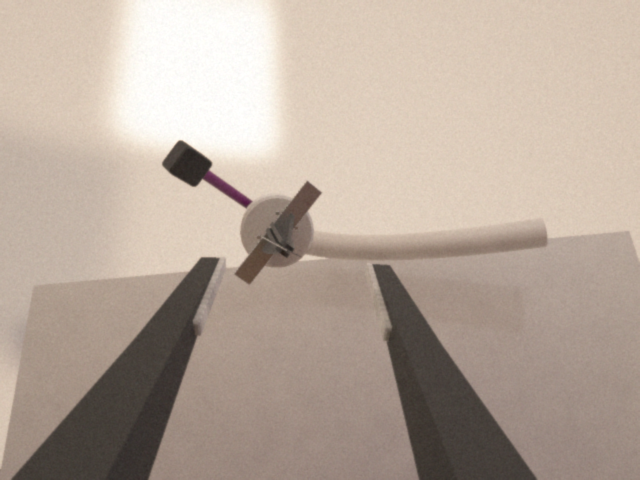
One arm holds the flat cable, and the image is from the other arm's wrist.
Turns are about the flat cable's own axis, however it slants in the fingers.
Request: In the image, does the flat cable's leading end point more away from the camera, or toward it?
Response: Toward
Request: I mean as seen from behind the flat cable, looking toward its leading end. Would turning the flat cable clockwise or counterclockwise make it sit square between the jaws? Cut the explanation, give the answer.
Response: Counterclockwise
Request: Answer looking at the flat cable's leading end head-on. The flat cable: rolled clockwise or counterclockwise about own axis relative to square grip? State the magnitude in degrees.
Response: Counterclockwise, 11°
